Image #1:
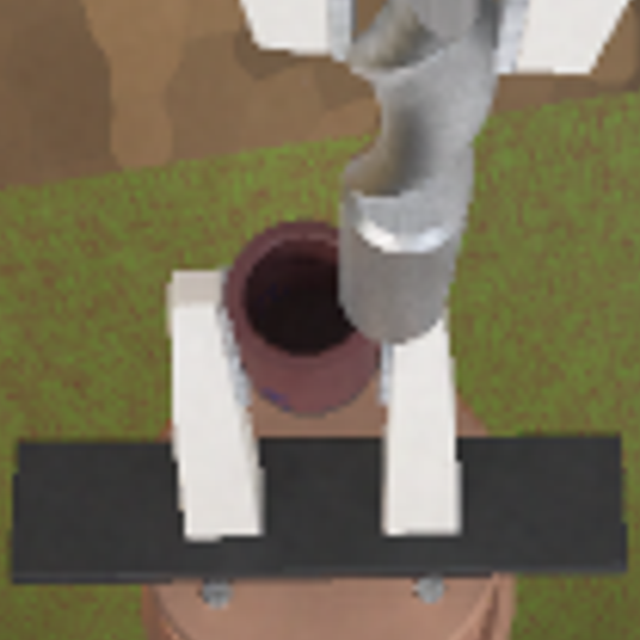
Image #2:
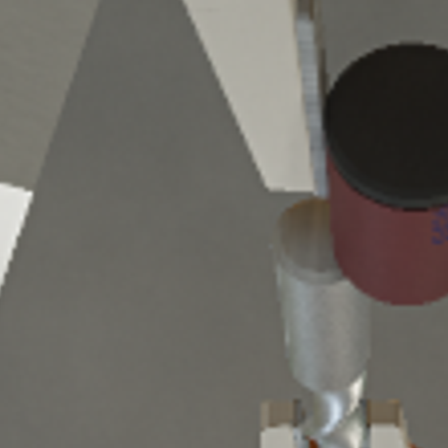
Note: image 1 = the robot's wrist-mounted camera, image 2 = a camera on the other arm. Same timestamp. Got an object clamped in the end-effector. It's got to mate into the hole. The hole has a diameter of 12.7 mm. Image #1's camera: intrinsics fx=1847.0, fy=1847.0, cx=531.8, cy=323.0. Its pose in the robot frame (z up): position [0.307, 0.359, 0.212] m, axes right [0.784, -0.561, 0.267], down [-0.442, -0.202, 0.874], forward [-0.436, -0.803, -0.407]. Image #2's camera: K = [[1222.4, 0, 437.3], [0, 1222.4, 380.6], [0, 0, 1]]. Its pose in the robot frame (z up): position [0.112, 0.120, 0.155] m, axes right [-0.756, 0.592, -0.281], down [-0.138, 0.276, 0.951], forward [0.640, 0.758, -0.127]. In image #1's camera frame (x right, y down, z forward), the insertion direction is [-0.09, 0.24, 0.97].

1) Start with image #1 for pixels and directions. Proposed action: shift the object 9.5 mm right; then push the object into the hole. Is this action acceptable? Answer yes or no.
No. That move goes the wrong way. Move the object 9.5 mm left. Then guide it straight in.
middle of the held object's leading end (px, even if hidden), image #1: (394, 295)
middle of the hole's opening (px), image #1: (304, 294)
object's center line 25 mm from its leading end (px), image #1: (401, 230)
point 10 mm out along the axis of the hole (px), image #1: (301, 269)
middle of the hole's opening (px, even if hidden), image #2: (406, 237)
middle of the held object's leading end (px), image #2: (321, 236)
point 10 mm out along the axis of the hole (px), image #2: (403, 274)
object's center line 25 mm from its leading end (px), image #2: (326, 322)
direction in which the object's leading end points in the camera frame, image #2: [0.06, -0.34, -0.94]
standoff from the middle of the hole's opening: 0.6 mm
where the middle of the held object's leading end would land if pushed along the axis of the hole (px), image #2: (320, 233)
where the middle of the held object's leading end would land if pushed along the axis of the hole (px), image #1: (394, 297)

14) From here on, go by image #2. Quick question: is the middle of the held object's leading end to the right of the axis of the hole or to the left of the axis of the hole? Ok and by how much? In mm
9.4 mm left

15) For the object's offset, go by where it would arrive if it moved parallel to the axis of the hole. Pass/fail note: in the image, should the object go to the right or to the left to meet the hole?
To the right
